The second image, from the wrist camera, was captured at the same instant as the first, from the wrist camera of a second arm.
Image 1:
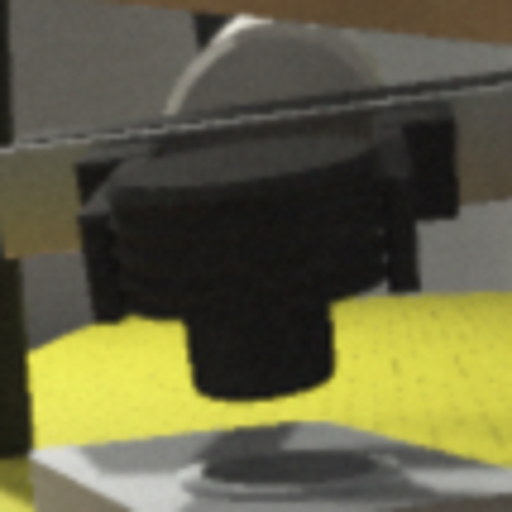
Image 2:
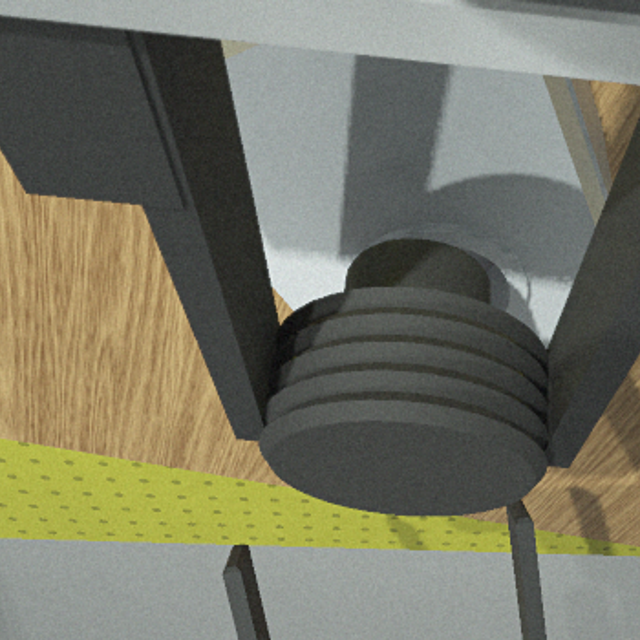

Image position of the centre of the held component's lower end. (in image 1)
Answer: (264, 381)
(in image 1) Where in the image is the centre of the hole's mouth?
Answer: (289, 468)
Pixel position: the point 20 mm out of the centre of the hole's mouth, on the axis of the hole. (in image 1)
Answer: (285, 348)
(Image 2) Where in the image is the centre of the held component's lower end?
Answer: (419, 281)
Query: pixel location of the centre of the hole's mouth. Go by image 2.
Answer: (437, 298)
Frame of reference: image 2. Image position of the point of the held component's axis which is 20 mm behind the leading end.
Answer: (410, 378)
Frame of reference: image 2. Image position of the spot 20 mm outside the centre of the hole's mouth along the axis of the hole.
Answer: (438, 374)
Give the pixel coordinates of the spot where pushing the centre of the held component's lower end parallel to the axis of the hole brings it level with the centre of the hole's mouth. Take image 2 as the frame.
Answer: (419, 232)
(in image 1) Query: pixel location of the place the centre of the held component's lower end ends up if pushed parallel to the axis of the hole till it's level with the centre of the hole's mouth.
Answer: (266, 450)
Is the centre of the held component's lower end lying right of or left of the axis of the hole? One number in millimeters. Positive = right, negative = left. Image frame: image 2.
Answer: -4
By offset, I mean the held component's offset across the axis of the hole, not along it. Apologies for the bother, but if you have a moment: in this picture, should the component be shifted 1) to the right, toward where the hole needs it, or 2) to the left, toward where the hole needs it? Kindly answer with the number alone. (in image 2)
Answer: 1
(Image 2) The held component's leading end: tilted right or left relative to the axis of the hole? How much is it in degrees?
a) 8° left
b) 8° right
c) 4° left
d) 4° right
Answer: d
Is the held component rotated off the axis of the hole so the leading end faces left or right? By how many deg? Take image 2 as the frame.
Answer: 4° right
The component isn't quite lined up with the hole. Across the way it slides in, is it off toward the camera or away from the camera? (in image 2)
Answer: toward
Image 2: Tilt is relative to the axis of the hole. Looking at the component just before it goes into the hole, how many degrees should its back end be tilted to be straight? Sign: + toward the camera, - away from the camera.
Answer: +9°
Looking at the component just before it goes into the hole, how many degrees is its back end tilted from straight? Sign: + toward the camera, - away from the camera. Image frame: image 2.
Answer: -9°
